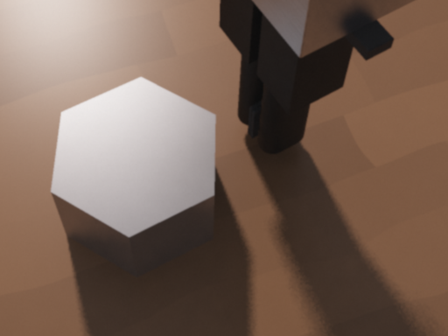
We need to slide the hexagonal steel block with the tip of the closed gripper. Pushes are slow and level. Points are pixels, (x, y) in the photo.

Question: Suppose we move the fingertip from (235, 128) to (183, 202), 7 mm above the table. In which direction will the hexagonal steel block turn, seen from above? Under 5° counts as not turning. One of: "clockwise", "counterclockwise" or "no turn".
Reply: clockwise
